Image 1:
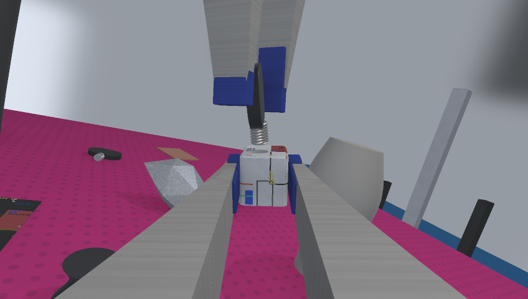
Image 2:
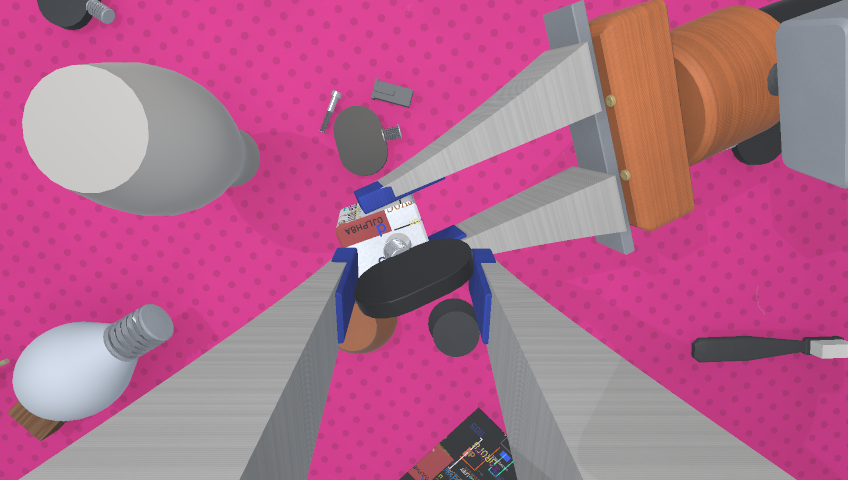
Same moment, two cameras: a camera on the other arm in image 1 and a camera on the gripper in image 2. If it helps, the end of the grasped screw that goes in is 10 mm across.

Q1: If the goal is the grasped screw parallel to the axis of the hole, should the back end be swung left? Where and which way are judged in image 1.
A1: no
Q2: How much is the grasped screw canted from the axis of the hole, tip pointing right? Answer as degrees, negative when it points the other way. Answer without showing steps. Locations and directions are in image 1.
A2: 5
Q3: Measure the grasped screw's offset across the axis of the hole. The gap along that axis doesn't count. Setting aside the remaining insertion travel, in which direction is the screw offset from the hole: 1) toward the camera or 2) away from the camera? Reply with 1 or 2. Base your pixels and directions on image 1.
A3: 2
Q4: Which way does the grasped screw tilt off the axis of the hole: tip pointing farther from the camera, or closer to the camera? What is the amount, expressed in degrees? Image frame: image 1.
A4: farther, 11 degrees
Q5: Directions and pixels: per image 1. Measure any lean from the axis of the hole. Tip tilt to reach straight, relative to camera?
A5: 11° toward the camera.
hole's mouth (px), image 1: [258, 151]
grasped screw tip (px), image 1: [259, 142]
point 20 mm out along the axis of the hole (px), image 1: [258, 114]
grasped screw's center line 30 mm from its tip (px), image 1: [255, 87]
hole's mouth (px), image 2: [398, 245]
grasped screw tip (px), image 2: [394, 249]
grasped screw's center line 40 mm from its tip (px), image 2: [427, 292]
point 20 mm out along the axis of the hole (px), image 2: [401, 264]
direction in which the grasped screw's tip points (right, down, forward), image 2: [-0.32, -0.33, 0.89]
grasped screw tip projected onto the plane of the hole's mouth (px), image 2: [394, 245]
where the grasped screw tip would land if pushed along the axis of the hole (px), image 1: [259, 151]
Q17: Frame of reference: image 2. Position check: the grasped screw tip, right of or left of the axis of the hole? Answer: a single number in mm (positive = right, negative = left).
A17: -2
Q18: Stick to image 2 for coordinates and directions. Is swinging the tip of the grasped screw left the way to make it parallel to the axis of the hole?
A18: no
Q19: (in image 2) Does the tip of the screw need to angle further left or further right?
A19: Further right
